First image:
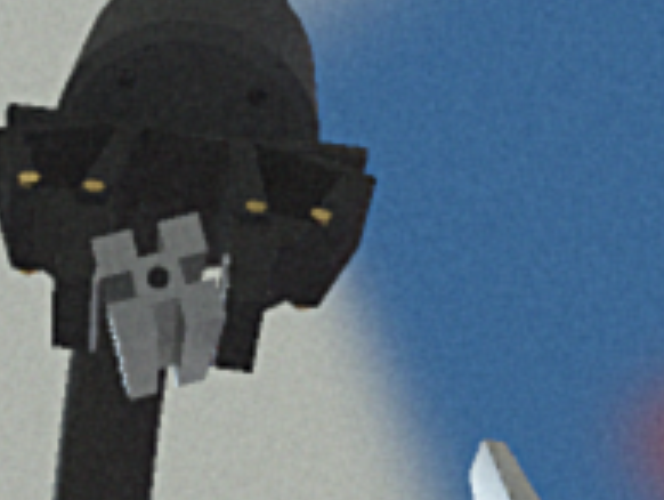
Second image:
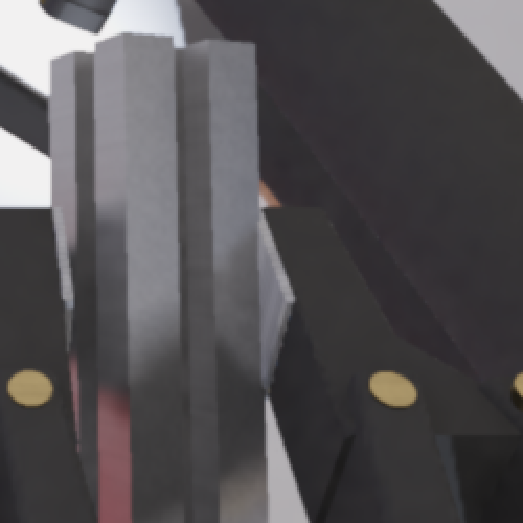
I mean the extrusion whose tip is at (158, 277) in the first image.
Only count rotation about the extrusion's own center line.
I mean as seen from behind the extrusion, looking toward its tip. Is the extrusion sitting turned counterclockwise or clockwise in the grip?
clockwise
